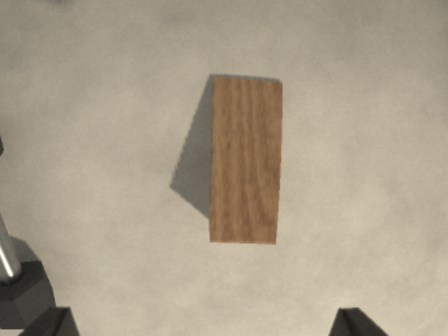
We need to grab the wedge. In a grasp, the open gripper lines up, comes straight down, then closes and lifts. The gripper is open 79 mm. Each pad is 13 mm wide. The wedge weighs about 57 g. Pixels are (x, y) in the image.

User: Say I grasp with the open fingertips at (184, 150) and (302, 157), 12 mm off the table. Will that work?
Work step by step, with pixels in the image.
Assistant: Way in: clear.
The fingers overlap it by 8 mm from their tips.
Width at the pads: 44 mm
Once gripped, the pads press on it head-on.
Weight: about 57 g
Center of mass: (243, 178), 18 mm horizontally from the middle of where it's gripped
The pads can hold that.
Answer: Yes.
